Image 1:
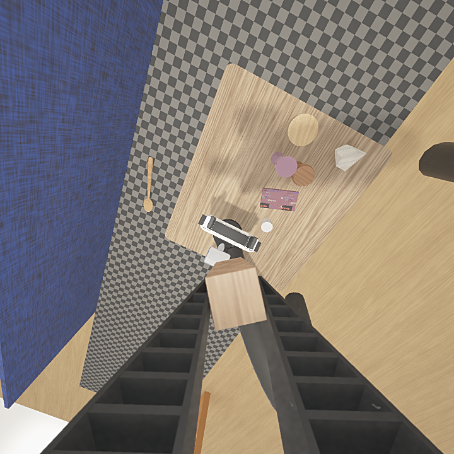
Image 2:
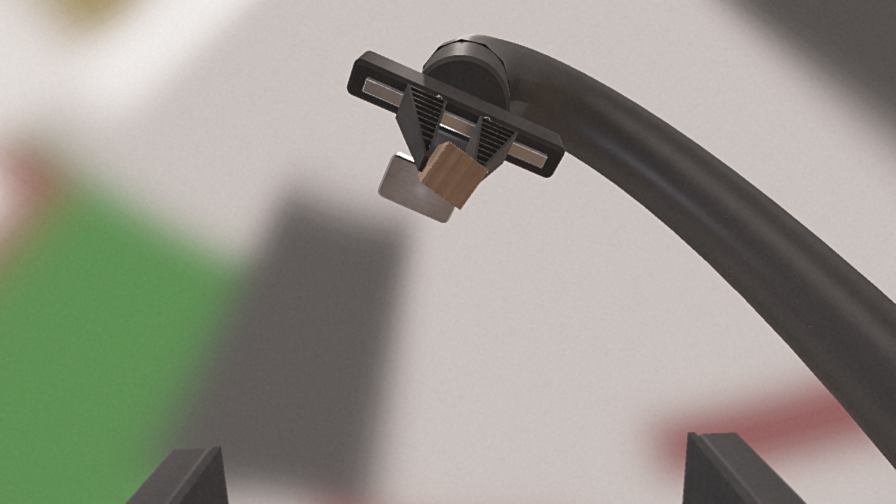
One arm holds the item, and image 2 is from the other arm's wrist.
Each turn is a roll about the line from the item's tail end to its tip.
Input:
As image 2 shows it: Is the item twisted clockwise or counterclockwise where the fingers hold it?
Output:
Clockwise
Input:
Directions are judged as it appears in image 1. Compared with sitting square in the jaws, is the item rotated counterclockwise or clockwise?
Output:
Counterclockwise
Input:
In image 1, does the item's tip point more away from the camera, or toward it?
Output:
Away
